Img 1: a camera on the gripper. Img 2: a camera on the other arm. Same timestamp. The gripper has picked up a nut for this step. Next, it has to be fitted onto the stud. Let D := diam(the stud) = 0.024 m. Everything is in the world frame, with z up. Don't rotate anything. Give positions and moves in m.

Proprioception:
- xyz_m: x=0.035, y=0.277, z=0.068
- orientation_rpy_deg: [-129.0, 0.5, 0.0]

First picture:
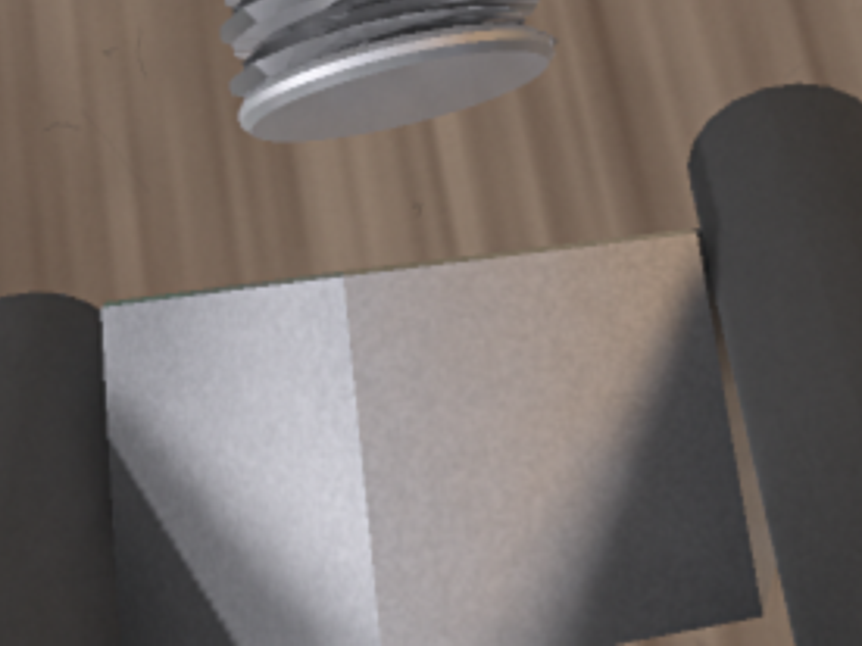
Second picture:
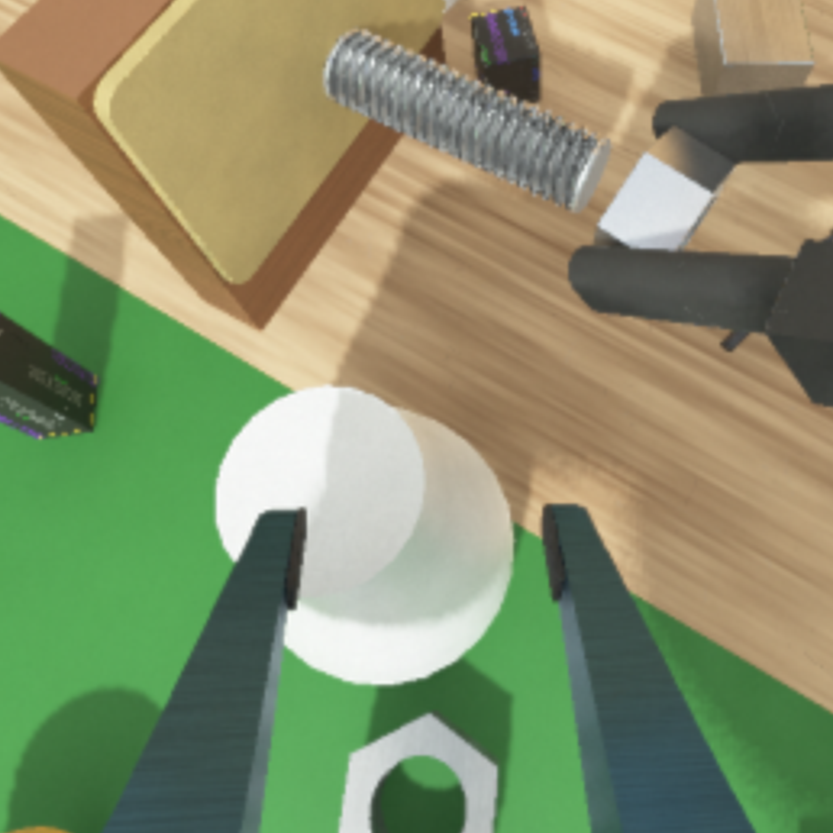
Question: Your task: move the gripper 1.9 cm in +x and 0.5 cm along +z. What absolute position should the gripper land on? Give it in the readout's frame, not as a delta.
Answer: x=0.054, y=0.277, z=0.073
